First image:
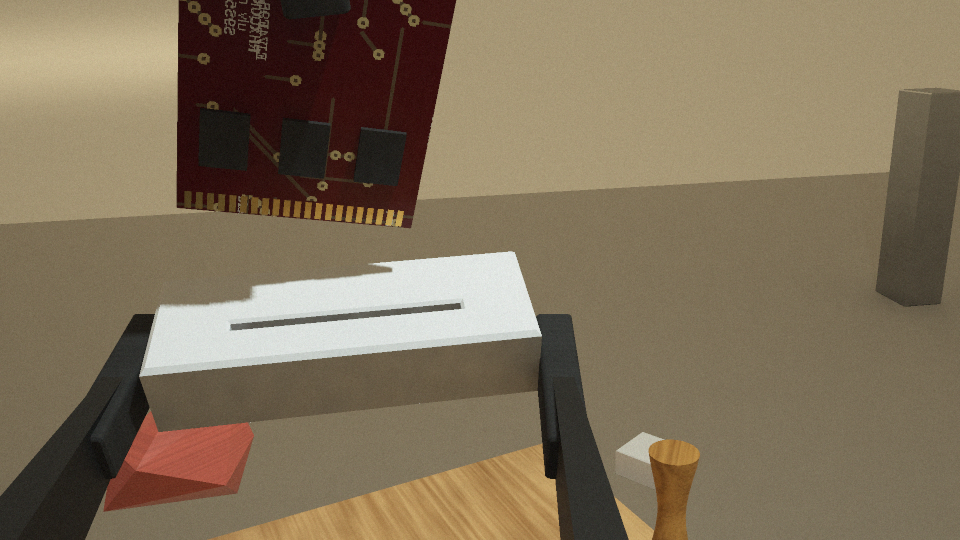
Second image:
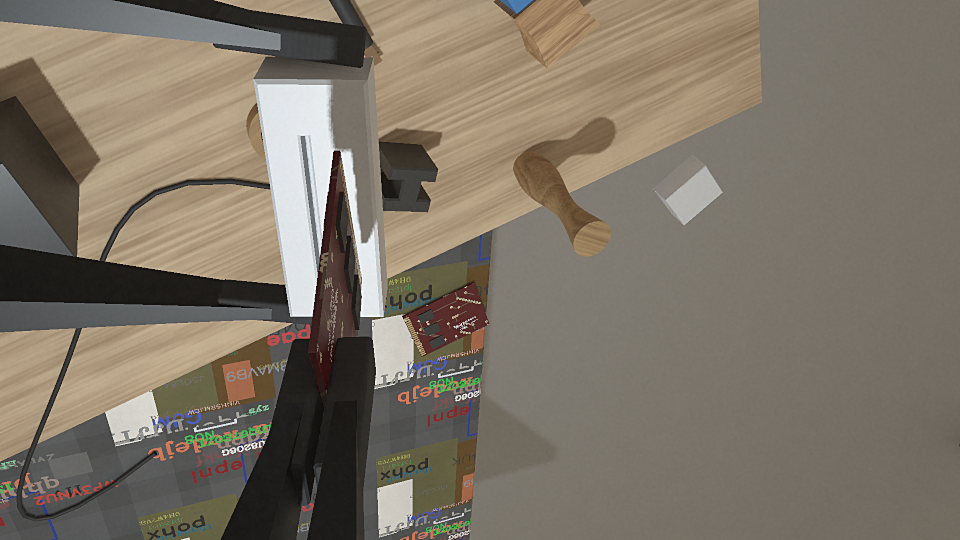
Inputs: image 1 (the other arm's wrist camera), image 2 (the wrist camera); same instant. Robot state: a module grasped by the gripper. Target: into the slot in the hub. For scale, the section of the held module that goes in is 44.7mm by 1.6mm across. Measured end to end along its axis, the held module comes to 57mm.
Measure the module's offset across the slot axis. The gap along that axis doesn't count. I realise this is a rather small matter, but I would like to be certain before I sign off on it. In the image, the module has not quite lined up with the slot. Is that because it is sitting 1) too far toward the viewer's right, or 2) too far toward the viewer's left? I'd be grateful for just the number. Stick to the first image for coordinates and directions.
2

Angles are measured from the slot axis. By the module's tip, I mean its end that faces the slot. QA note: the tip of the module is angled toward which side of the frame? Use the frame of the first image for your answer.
Left

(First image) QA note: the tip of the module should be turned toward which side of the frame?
Right

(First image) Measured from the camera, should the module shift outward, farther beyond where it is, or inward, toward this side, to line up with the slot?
Inward

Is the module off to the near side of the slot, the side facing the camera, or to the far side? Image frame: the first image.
far
